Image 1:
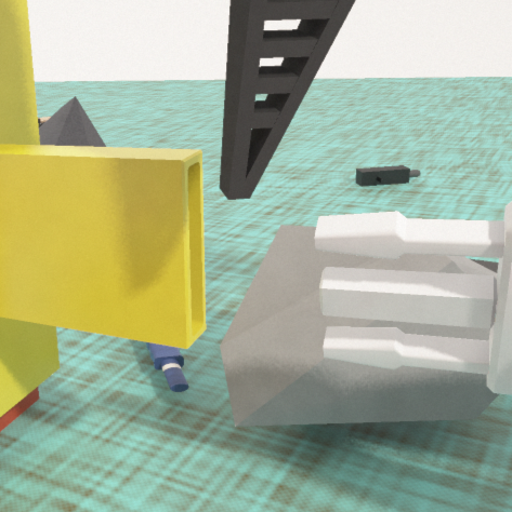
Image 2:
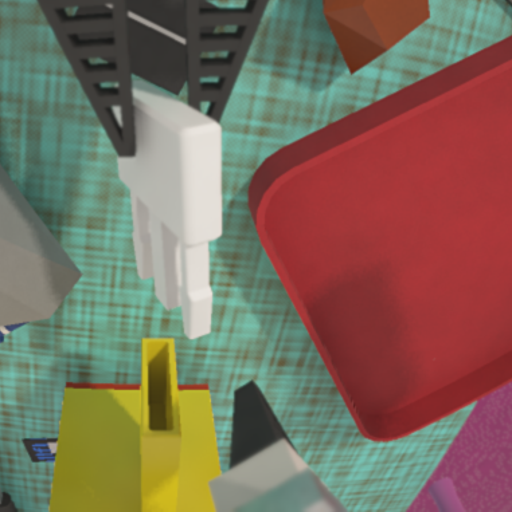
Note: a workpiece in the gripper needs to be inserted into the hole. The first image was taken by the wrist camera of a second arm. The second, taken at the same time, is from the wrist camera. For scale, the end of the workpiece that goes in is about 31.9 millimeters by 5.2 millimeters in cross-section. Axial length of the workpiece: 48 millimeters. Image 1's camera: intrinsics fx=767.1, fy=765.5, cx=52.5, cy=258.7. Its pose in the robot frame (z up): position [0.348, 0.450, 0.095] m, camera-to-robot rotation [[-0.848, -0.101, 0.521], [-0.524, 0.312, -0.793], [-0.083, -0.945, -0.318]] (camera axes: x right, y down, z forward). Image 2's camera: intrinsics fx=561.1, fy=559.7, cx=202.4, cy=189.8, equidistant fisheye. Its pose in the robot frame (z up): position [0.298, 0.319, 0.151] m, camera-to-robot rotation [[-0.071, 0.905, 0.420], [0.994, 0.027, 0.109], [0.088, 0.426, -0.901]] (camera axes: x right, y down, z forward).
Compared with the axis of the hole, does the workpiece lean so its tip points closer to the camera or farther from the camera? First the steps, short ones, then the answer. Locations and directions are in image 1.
If it were straight, the workpiece would be seen about 78° from end-on
It's seen about 83° from end-on
Its rear end leans 83 - 78 = 5° farther from the camera, so its tip points closer to the camera
=> Closer
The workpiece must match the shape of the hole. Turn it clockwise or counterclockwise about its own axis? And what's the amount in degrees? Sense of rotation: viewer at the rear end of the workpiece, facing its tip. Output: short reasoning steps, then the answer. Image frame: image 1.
Across its tip, its midline runs from [316, 225] to [325, 348]
Matched to the hole, that would run from [322, 208] to [321, 368]
So it's rolled about 24° counterclockwise
=> Clockwise, 24°
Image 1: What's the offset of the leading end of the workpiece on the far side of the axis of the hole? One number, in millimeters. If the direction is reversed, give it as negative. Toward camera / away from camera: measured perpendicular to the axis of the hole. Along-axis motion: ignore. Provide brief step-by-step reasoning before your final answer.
Image 1: tip at [321, 290], hole at [195, 251]
Image 2: tip at [171, 301], hole at [159, 382]
Let g be the gap along the axis, d the offset away from image 1's camera, and s the offset downward in image 1
s ≈ 4.5 mm
In image 1 it looks 21.2 mm out along the axis: 0.93 g + 0.36 d - 0.01 s = 21.2
In image 2 it looks 2.1 mm across the axis (right is positive): -0.95 d + 0.31 s = 2.1
Solving: g = 23.1 mm, d = -0.7 mm
=> -0.7
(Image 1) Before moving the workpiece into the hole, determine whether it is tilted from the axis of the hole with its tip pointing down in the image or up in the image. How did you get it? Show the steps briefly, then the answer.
Tip at [321, 290]
20 mm back along its center line: [456, 299]
If it were straight, that would be at [456, 306]
The difference has a component of 6.8 px up in the image
At about 6.47 px/mm, that's 6.8 / 6.47 = 1.1 mm
Its rear end leans asin(1.1 / 20) = 3° that way, so its tip points down in the image
=> Down
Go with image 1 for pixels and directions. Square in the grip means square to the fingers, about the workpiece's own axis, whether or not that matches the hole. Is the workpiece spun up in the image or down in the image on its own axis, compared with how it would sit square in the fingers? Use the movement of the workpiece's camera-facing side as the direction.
Down
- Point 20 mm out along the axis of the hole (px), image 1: [307, 262]
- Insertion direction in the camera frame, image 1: [-0.85, -0.10, 0.52]
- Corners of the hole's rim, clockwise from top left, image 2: [147, 341], [168, 341], [174, 430], [148, 430]
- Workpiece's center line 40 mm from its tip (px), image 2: [161, 140]
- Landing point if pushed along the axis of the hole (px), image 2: [167, 371]
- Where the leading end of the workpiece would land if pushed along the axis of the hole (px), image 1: [191, 275]
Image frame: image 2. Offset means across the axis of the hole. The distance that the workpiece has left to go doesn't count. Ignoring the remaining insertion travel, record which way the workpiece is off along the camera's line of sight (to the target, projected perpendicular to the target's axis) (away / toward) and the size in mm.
Away, 4.1 mm
